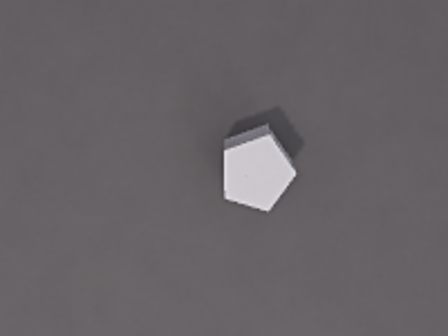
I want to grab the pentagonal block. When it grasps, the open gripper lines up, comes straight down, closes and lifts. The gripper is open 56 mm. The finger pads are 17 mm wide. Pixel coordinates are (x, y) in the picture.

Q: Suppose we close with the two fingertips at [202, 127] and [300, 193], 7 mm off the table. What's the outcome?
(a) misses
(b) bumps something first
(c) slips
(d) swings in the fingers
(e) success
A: e
